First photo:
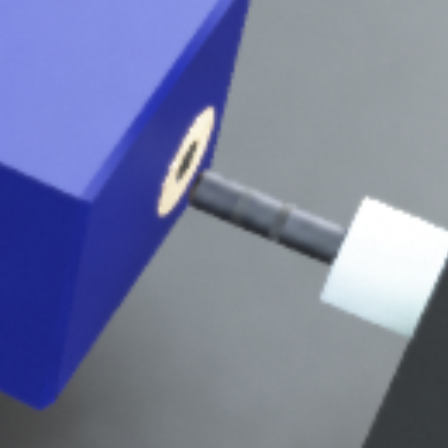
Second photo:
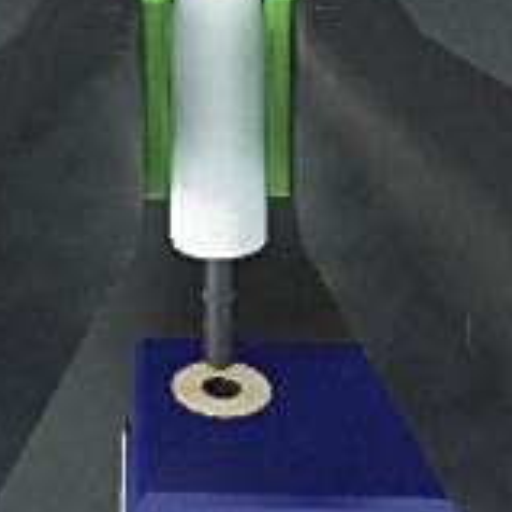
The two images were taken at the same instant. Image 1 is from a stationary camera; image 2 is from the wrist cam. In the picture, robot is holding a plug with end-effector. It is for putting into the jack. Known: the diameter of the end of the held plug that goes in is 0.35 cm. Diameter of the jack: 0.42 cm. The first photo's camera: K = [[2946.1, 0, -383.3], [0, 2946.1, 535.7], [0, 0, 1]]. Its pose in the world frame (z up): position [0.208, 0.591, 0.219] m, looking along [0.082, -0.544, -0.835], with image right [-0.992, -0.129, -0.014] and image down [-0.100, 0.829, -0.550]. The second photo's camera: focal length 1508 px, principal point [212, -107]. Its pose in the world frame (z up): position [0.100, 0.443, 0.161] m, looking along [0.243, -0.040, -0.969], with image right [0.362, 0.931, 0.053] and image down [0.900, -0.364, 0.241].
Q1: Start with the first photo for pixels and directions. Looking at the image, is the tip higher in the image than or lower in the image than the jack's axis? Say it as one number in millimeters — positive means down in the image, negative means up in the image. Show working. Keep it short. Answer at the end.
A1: Tip at [193, 185], jack at [186, 161]
Gap along the axis ≈ 1.1 mm
Pushed straight in, it lands at [181, 180]
Its miss has a component of 19.2 px down in the image
Scale that way ≈ 11.71 px/mm
Offset = 19.2 / 11.71 = 1.6 mm
Final answer: 1.6

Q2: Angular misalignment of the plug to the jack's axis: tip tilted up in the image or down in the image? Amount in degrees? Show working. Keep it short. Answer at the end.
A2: Tip at [193, 185]
20 mm back along its center line: [409, 277]
If it were straight, that would be at [405, 280]
The difference has a component of 5.0 px up in the image
At about 11.92 px/mm, that's 5.0 / 11.92 = 0.4 mm
Its rear end leans asin(0.4 / 20) = 1° that way, so its tip points down in the image
Final answer: 1° down

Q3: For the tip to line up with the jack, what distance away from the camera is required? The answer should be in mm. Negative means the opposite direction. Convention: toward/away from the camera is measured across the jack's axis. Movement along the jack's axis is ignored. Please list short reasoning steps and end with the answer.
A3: The first photo: tip at [193, 185], jack at [186, 161]
The second photo: tip at [220, 364], jack at [221, 388]
Let g be the gap along the axis, d the offset away from the first photo's camera, and s the offset downward in the first photo
s ≈ 1.6 mm
In the first photo it looks 1.5 mm out along the axis: 0.98 g + 0.19 d = 1.5
In the second photo it looks -0.3 mm across the axis (right is positive): -0.72 d + 0.7 s = -0.3
Solving: g = 1.1 mm, d = 2.0 mm
Final answer: -2.0

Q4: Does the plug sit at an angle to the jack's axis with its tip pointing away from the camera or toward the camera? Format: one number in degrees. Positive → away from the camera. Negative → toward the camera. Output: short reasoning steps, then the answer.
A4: If it were straight, the plug would be seen about 79° from end-on
It's seen about 84° from end-on
Its rear end leans 84 - 79 = 5° away from the camera, so its tip points toward the camera
Final answer: -5
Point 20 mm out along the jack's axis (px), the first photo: [399, 256]
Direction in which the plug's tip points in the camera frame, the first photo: [-0.88, -0.42, 0.23]
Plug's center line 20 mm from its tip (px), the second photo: [219, 182]
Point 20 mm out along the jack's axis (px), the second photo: [235, 208]
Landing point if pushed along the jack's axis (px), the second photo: [219, 374]

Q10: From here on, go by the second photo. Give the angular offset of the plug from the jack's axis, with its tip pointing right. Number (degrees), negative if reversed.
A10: 4
